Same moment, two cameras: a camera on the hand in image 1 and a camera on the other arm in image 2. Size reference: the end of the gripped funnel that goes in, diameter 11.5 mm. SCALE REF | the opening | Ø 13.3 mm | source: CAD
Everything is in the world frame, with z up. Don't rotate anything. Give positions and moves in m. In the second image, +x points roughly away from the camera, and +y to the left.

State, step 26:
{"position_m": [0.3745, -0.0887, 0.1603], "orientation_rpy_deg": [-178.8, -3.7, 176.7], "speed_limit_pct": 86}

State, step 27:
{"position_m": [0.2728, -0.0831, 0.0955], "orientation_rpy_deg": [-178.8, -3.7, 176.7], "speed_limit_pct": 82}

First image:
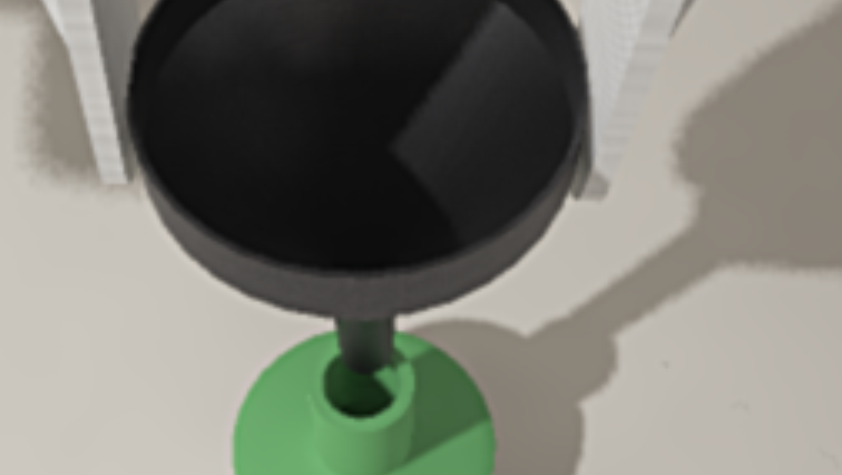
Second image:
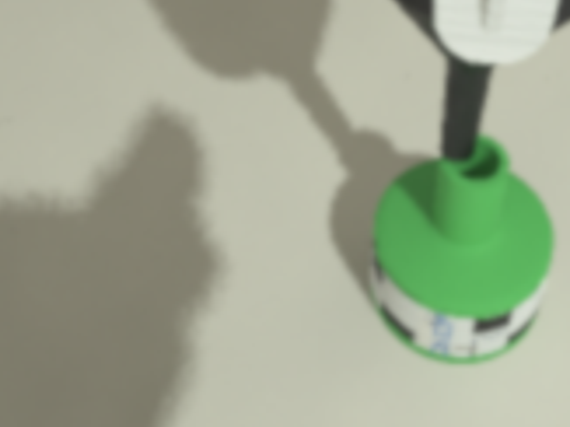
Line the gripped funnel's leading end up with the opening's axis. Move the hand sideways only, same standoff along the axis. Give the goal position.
[0.2717, -0.0879, 0.0955]
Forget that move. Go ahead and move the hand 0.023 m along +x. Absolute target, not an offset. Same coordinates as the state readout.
[0.2958, -0.0831, 0.0955]
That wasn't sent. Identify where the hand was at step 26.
[0.3745, -0.0887, 0.1603]
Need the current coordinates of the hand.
[0.2728, -0.0831, 0.0955]
